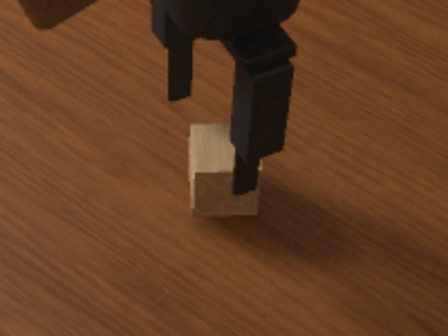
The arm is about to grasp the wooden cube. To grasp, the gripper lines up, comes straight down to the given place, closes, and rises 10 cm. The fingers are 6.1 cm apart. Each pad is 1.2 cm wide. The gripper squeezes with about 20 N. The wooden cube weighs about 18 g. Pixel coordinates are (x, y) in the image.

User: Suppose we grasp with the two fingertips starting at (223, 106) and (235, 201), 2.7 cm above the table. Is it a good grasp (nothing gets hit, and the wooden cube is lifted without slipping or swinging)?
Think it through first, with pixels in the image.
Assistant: Way in: clear.
The fingers overlap it by 0.4 cm from their tips.
Width at the pads: 3.0 cm
Once gripped, the pads press on it head-on.
Weight: about 18 g
Center of mass: (223, 169), 0.2 cm horizontally from the middle of where it's gripped
The pads can hold that.
Answer: Yes.
